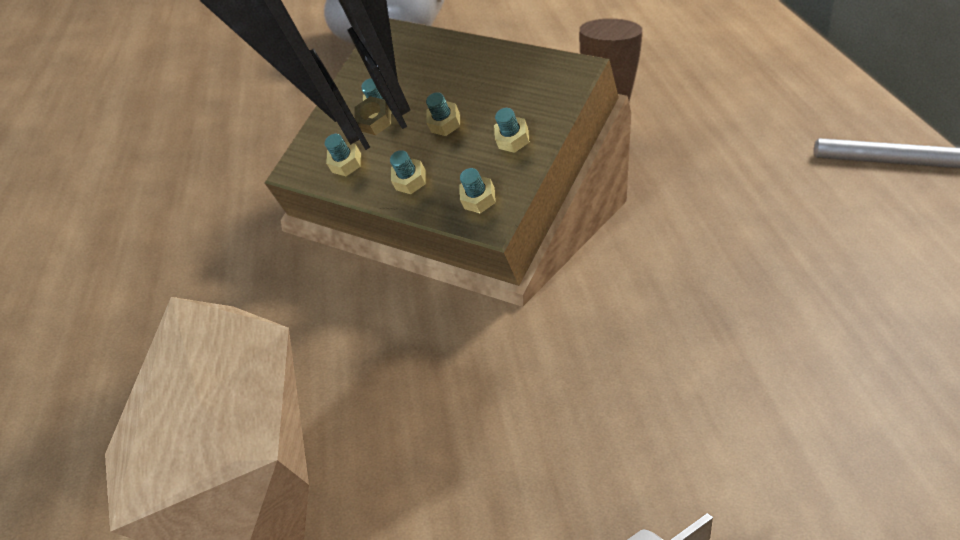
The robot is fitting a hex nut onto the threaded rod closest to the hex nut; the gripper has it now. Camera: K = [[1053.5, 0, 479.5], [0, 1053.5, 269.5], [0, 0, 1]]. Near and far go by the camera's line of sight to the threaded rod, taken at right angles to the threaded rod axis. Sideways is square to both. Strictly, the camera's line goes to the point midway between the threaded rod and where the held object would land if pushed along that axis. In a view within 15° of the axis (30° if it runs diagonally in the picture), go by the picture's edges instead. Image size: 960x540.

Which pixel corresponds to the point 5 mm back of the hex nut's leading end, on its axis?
(370, 110)
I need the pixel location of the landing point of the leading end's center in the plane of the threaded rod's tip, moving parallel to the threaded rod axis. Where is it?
(388, 143)
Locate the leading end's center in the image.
(376, 121)
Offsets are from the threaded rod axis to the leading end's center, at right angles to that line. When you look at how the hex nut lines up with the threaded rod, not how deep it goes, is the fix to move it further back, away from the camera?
No
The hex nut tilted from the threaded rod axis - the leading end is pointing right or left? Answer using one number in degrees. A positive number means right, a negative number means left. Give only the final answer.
1
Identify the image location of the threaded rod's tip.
(398, 157)
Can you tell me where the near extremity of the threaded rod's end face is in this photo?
(402, 163)
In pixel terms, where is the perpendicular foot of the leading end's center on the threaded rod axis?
(386, 135)
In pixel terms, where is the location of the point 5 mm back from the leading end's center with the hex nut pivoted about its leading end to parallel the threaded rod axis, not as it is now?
(370, 110)
